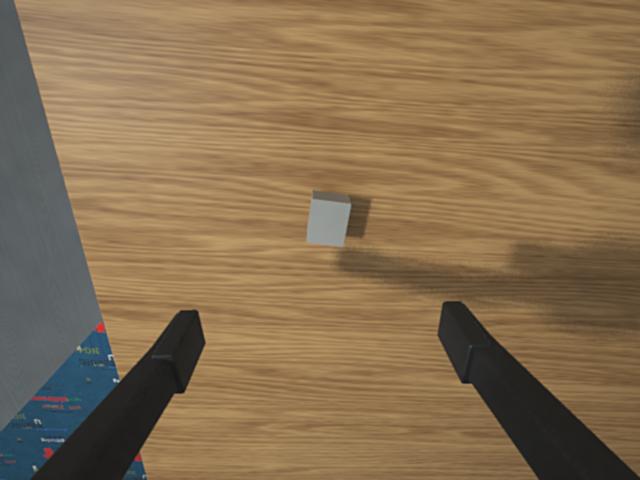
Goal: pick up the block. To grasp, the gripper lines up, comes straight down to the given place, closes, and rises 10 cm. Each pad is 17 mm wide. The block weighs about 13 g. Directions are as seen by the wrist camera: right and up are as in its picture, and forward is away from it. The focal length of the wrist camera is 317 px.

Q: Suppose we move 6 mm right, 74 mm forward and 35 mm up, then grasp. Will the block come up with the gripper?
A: Yes.

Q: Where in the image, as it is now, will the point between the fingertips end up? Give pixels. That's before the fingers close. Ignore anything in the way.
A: [330, 243]

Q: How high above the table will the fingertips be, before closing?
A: 12 mm

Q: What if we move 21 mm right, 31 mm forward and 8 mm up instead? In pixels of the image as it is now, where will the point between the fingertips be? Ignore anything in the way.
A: [358, 293]

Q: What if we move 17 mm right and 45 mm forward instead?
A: [348, 303]

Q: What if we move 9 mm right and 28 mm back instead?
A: [346, 342]

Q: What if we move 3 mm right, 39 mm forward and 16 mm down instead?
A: [326, 332]
